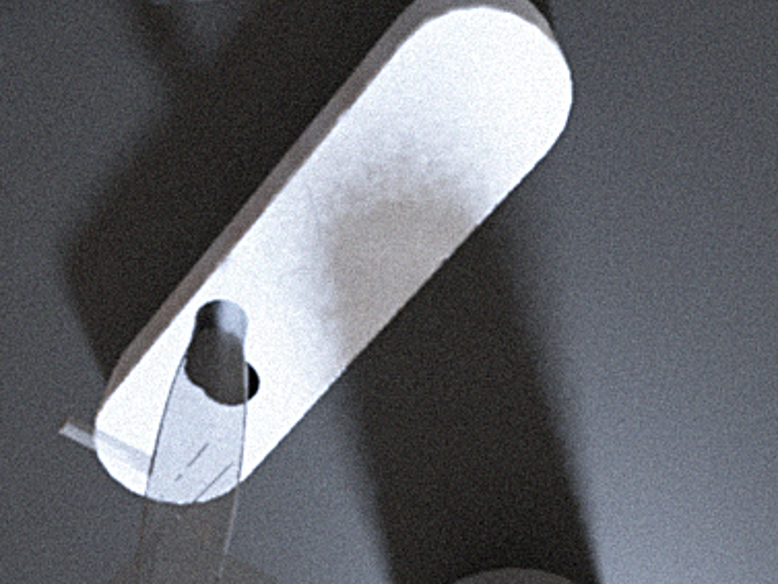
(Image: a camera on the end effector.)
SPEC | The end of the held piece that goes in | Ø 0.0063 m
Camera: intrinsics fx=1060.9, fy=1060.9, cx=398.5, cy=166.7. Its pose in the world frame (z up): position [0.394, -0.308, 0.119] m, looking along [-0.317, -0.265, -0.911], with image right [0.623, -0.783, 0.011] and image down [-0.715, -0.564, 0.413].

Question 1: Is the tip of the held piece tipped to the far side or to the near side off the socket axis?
Near side
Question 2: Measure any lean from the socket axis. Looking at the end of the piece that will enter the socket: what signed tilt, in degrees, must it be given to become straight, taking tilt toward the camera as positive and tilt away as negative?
-6°
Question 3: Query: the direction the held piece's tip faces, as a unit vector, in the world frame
[0.07, 0.09, -0.99]
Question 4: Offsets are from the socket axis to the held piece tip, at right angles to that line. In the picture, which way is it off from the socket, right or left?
left
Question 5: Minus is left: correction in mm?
3 mm
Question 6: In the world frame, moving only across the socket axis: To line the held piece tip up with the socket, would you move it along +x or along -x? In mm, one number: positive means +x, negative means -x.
-9
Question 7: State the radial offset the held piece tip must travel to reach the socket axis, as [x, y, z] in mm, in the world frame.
[-9.3, -6.9, 0.0]
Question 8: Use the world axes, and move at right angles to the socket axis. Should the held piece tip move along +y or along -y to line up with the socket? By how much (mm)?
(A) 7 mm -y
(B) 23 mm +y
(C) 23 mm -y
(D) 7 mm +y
A
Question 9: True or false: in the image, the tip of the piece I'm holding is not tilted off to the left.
False
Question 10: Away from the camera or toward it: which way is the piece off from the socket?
toward
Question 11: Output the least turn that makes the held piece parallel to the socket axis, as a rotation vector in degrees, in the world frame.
[-5, 4, 0]
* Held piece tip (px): (221, 319)
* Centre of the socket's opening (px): (230, 381)
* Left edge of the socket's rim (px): (201, 375)
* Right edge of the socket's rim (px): (258, 387)
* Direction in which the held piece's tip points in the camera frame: [-0.03, -0.51, 0.86]
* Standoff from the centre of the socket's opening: 4 mm
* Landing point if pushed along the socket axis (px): (226, 300)
